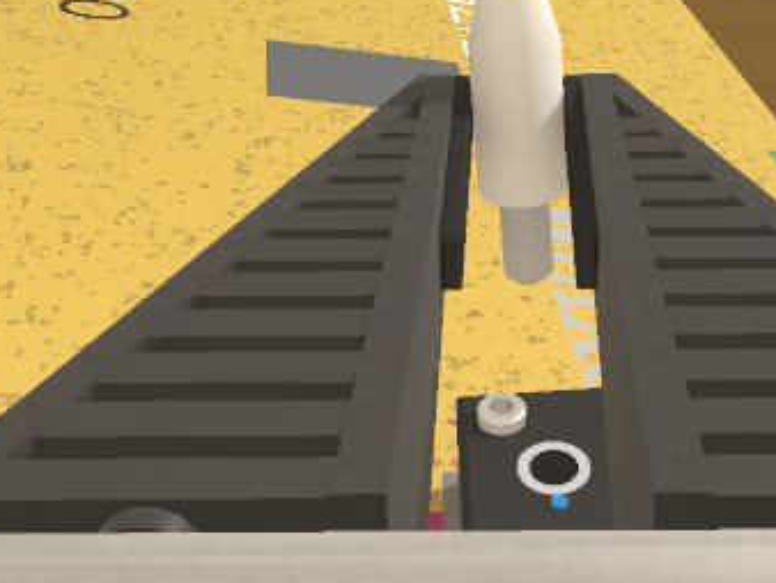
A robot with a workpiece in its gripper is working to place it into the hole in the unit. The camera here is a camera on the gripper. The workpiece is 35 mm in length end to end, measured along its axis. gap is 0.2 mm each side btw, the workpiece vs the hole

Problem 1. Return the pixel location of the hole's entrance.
(553, 467)

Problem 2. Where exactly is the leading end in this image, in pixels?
(529, 275)

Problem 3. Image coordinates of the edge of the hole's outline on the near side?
(554, 485)

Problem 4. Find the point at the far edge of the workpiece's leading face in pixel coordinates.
(529, 265)

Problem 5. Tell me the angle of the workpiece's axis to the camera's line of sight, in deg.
59 degrees

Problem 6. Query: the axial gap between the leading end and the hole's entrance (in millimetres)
26.7 mm

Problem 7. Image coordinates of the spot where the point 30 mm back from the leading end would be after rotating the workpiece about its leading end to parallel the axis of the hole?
(528, 24)

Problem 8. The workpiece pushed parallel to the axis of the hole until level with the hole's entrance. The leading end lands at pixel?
(529, 468)

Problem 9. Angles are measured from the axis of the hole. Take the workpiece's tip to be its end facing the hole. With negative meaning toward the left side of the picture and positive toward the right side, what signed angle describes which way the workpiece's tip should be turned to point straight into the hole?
-3°

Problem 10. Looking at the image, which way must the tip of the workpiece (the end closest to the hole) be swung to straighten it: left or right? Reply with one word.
left

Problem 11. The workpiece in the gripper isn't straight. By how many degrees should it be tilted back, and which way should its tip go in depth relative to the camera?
2°, tip away from the camera

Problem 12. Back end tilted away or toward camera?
away
